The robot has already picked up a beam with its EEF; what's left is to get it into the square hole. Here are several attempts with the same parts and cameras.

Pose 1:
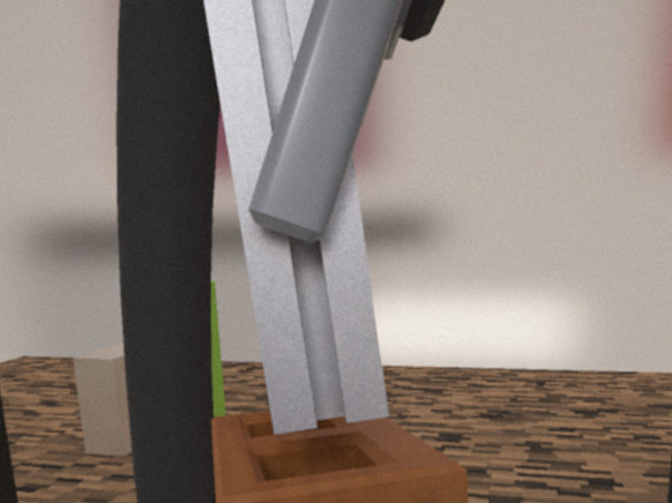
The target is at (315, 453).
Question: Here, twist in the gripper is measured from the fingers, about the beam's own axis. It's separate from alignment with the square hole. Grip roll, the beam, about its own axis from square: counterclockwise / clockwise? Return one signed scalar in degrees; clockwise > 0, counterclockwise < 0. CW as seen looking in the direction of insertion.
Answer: 0
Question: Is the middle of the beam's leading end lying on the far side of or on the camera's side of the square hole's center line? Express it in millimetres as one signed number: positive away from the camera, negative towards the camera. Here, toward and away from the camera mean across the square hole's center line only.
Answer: 0.4
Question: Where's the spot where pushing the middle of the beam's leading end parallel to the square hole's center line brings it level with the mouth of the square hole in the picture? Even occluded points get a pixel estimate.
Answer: (332, 451)
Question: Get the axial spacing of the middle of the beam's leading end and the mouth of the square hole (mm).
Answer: 7.5

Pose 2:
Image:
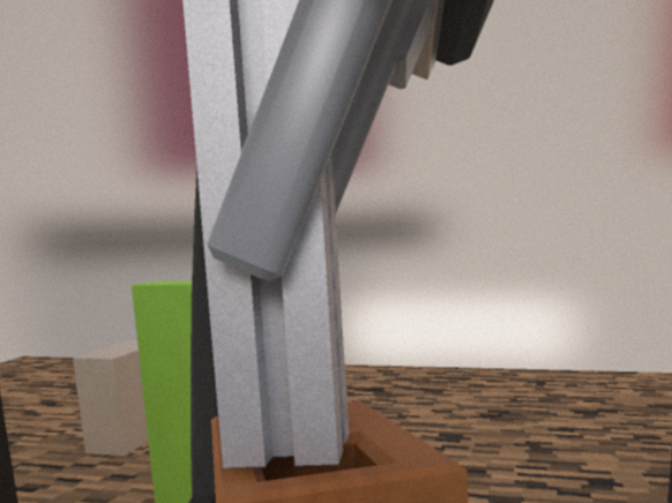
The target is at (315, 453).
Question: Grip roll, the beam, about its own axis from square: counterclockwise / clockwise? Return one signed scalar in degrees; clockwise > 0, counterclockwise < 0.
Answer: 0
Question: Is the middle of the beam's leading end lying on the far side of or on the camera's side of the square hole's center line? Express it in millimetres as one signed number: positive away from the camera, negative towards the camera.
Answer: -0.7
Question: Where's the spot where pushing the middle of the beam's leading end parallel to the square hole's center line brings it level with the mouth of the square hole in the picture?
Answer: (292, 456)
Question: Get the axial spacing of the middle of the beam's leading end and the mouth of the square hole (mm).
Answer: 1.5

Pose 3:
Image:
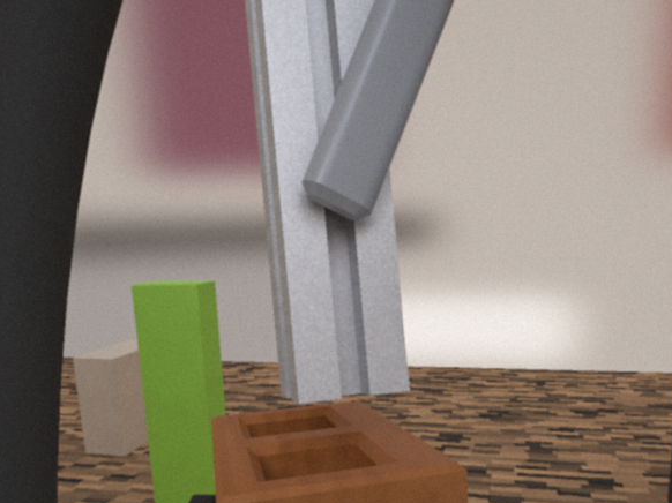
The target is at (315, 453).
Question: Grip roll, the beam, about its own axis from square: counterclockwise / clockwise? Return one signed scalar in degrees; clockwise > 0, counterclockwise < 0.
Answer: 5
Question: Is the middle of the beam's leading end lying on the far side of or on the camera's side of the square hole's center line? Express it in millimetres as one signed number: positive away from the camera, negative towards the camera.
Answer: 0.4
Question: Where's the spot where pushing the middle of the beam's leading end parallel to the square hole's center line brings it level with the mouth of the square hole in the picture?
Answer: (345, 450)
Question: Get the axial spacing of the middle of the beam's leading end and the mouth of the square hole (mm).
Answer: 11.1

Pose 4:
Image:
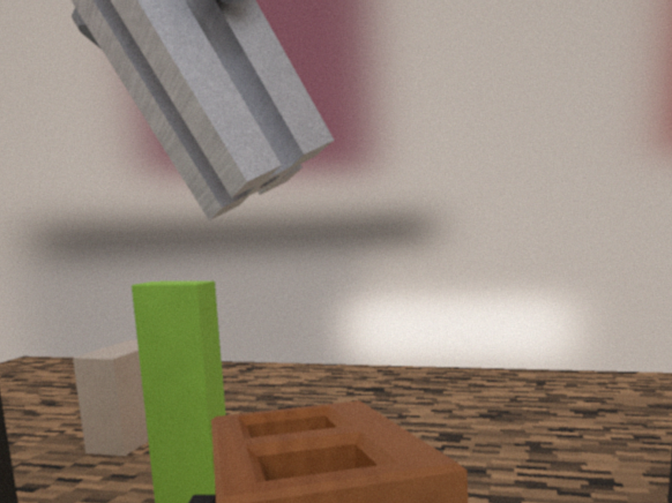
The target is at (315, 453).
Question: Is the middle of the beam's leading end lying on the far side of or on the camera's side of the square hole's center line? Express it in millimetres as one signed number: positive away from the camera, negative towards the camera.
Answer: 2.6
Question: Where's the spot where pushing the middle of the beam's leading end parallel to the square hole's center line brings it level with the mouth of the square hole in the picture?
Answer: (289, 452)
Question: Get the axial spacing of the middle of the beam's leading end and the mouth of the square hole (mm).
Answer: 51.4

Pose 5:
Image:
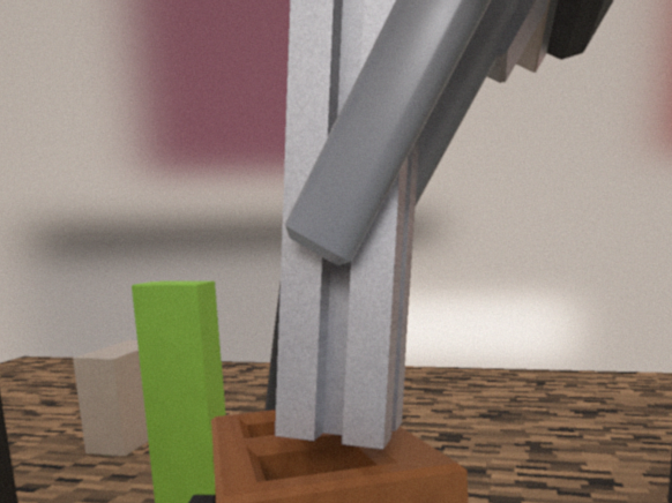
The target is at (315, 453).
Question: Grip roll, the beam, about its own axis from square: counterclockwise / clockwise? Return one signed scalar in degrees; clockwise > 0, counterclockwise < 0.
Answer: 0
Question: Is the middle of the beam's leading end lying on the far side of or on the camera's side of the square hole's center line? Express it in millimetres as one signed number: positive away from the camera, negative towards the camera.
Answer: 2.3
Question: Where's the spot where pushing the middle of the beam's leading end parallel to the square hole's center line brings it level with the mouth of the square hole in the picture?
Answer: (343, 448)
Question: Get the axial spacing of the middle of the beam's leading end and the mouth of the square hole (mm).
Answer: 3.9

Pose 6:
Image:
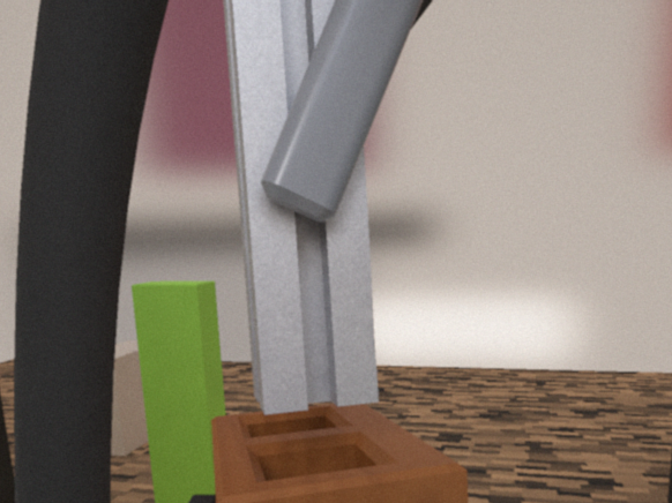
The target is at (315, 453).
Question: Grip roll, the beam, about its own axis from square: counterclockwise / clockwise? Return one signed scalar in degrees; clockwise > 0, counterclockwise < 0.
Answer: 0
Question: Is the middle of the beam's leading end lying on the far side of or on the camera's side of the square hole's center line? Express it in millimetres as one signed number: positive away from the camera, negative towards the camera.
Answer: 0.0
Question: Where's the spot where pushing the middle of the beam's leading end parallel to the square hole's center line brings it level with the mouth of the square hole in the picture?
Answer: (315, 453)
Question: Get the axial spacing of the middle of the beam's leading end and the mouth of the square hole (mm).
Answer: 10.6

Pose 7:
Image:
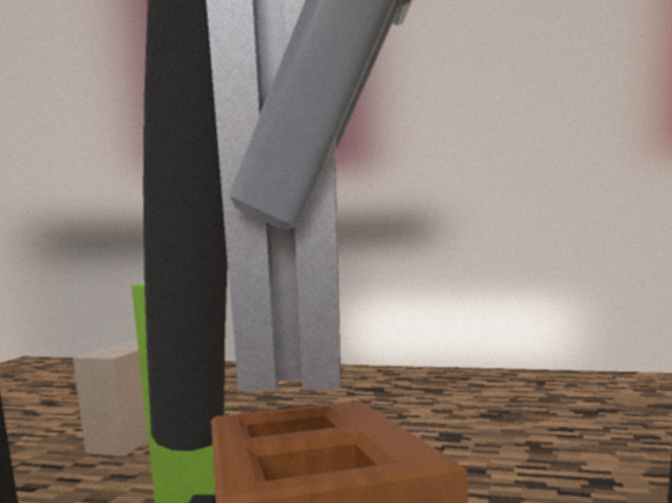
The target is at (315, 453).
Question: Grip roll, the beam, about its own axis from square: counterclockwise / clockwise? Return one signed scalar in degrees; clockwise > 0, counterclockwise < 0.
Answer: 0
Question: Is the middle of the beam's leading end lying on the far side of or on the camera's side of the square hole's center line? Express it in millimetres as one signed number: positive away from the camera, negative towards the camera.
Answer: 14.6
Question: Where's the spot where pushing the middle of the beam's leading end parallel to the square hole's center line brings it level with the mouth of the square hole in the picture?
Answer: (298, 435)
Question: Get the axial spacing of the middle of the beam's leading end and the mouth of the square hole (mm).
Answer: 13.7

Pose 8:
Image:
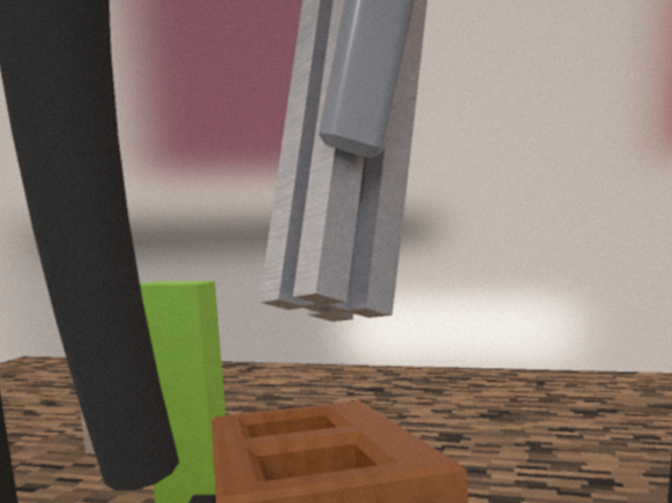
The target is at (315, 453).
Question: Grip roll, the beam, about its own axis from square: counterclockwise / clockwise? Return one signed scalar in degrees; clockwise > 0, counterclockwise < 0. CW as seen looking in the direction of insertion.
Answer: -21
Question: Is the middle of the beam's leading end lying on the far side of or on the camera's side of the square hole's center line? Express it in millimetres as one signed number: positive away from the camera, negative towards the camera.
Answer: 12.7
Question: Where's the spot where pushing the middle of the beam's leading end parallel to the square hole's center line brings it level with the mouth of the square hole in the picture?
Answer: (333, 435)
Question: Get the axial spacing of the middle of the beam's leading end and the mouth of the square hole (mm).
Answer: 27.0
